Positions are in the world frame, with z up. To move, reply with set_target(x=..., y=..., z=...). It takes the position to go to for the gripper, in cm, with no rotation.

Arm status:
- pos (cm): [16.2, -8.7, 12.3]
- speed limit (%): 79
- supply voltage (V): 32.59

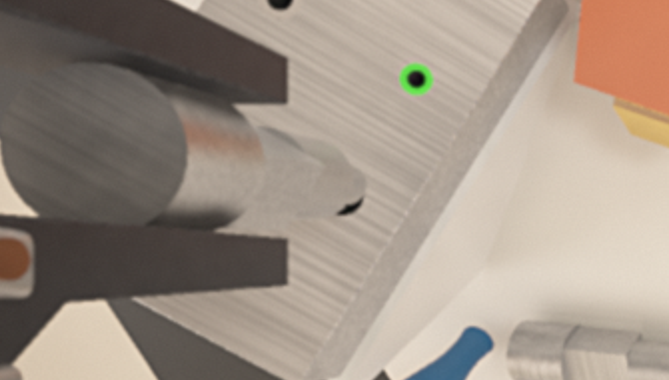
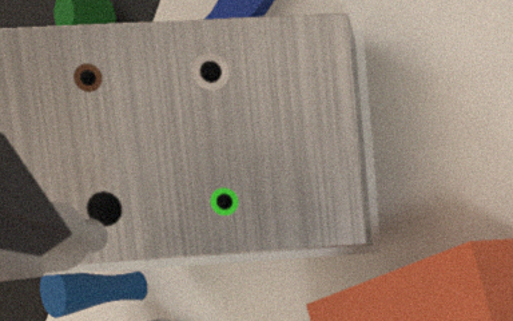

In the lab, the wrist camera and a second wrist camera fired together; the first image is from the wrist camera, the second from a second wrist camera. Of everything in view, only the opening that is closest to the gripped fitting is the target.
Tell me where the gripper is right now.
[16.2, -8.7, 12.3]
